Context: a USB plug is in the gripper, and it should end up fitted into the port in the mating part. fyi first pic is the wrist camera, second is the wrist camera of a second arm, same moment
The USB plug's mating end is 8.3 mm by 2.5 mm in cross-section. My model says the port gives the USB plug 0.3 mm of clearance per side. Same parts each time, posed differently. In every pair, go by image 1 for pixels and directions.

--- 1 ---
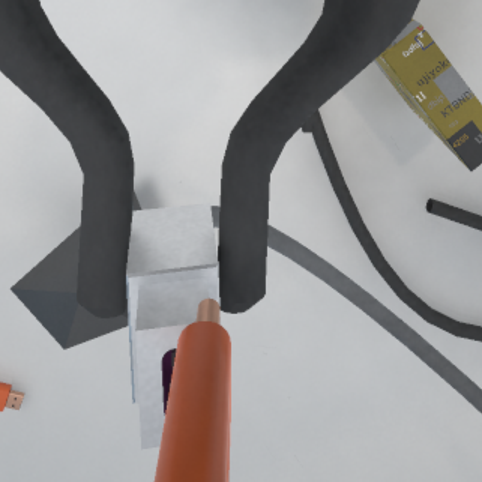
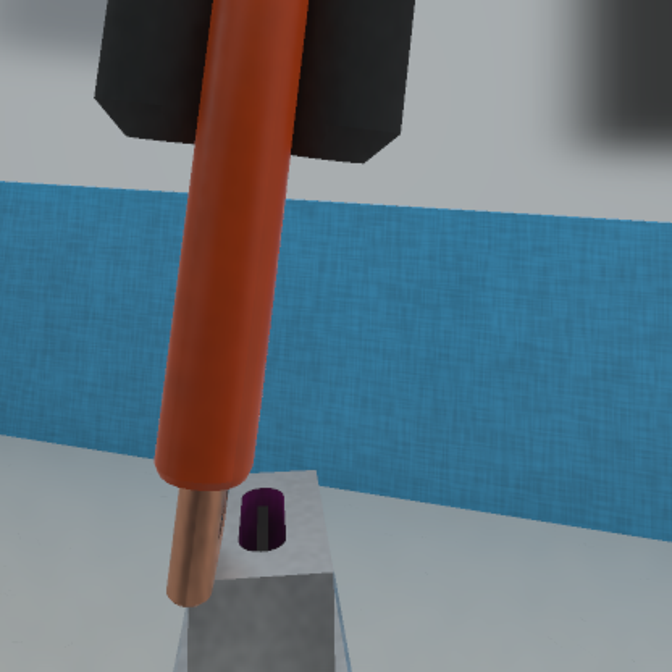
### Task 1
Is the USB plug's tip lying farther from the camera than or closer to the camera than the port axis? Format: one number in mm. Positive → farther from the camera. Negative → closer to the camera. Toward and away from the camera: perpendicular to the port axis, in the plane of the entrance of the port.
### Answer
-5.9
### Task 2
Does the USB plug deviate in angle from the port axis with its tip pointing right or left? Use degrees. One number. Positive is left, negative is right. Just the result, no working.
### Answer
-7
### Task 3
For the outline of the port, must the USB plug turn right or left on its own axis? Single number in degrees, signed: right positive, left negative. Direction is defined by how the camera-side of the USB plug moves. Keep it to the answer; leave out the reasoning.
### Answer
-2
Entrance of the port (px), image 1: [176, 385]
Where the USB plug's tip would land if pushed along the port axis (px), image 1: [208, 330]

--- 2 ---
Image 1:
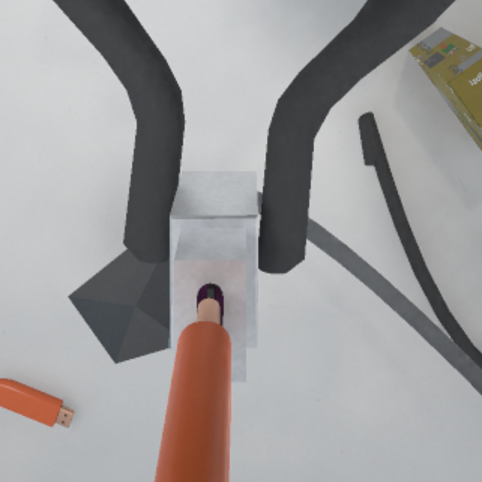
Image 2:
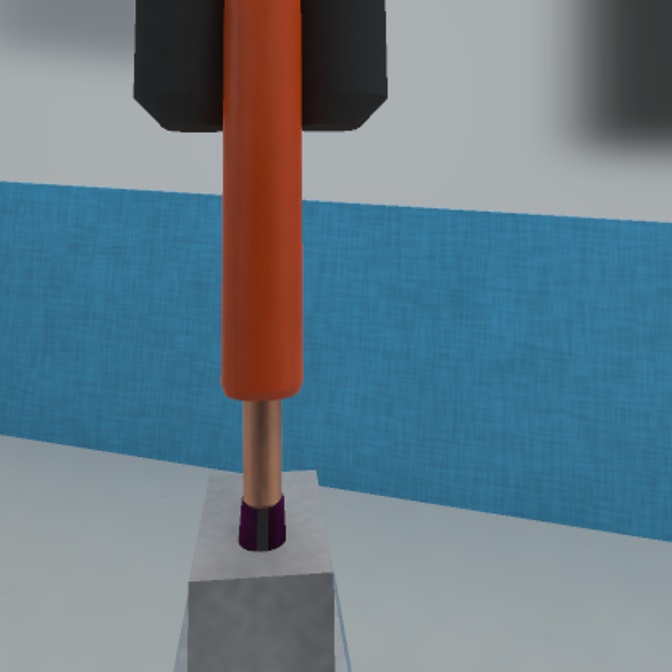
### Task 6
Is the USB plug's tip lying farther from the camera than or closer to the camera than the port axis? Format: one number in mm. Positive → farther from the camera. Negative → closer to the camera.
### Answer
0.0
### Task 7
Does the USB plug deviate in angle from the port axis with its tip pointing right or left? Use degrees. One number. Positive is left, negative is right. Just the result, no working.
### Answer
0
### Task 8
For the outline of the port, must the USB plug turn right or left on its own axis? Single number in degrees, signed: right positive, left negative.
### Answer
0
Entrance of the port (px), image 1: [210, 321]
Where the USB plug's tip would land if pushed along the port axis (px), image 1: [210, 321]

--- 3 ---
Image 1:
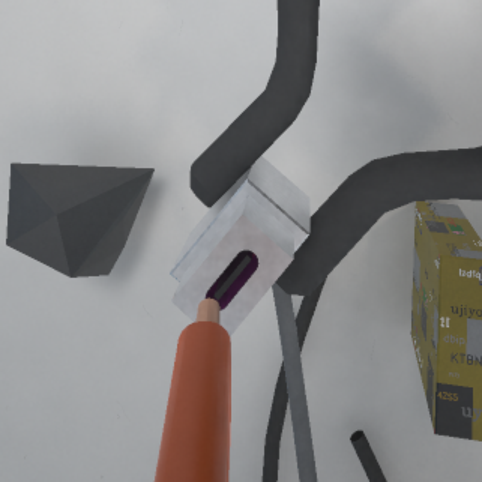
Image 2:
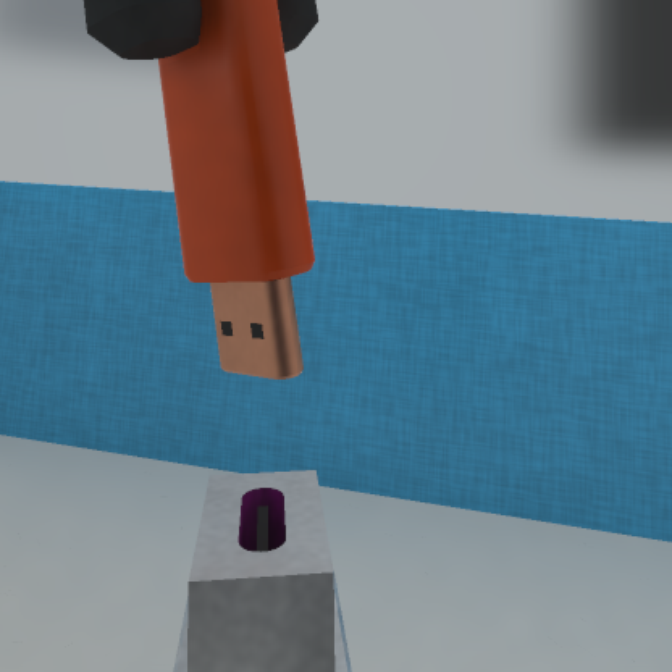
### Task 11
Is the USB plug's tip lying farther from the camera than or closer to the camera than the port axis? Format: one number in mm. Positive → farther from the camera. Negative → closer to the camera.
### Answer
2.3
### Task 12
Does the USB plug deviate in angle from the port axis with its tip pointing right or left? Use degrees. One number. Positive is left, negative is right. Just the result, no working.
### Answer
7
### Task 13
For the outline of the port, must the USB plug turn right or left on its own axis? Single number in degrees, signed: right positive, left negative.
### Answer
39
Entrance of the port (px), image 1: [231, 280]
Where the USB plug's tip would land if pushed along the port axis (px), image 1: [220, 296]
